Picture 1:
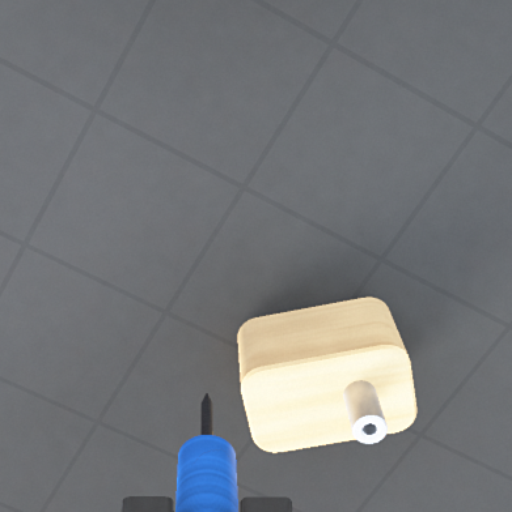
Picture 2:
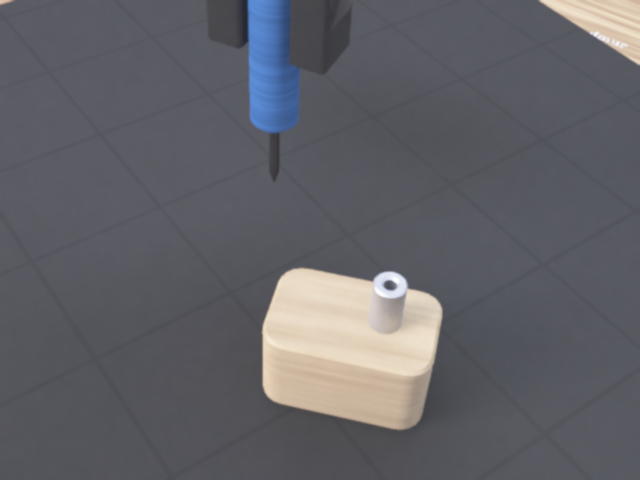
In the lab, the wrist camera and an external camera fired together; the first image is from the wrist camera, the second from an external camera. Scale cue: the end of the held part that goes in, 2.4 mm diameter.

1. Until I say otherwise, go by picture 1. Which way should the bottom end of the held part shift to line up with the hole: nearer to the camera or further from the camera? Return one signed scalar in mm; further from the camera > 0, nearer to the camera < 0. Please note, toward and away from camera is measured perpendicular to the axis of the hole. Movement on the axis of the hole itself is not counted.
19.0
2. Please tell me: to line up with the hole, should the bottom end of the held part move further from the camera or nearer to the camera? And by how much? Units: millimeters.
19.0 mm further
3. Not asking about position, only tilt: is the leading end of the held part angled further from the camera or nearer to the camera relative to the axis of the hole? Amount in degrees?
0°
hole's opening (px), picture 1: (370, 430)
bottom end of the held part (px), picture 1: (206, 393)
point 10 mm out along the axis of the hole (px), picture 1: (379, 461)
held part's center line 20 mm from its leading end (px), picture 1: (206, 458)
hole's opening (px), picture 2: (390, 283)
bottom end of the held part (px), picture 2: (274, 182)
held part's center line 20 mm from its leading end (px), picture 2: (274, 116)
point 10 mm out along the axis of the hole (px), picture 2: (395, 253)
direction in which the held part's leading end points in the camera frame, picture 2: [-0.04, 0.69, 0.72]
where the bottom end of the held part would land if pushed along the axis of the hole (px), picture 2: (273, 195)
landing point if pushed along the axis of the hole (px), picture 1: (206, 381)
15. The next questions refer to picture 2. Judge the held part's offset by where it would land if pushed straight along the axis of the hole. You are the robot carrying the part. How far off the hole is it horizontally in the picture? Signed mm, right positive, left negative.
-28.8 mm
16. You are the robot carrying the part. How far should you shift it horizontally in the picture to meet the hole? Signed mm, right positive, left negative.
+28.8 mm
